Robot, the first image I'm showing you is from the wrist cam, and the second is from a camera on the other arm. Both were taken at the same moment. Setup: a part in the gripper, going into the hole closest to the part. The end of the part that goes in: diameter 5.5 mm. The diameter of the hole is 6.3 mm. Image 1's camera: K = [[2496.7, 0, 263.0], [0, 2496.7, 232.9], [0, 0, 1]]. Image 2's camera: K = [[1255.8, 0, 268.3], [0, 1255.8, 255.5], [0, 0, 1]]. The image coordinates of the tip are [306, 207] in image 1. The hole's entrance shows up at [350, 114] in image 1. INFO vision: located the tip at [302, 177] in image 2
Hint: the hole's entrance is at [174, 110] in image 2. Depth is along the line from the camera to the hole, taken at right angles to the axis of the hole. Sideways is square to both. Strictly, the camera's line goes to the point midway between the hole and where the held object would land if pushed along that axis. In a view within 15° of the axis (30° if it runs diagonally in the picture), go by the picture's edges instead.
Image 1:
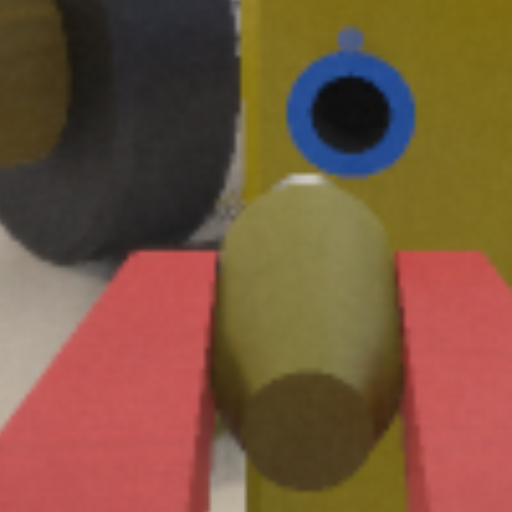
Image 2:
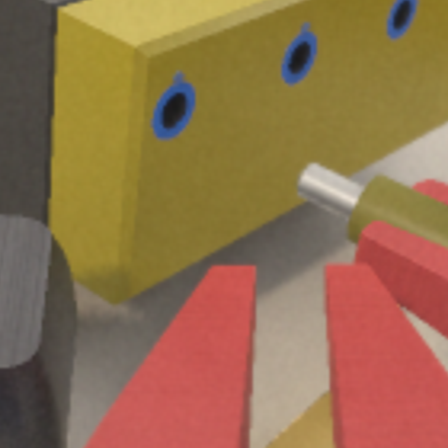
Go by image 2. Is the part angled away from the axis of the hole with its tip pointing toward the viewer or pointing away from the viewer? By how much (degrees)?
toward, 8 degrees
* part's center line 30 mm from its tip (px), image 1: [307, 384]
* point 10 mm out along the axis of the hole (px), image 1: [335, 147]
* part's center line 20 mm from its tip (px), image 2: [419, 233]
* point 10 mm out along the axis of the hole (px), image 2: [220, 135]
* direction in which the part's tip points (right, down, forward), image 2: [-0.84, -0.43, 0.34]
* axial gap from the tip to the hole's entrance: 26.4 mm
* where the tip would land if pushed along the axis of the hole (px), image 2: [174, 110]
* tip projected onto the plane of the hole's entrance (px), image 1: [350, 114]
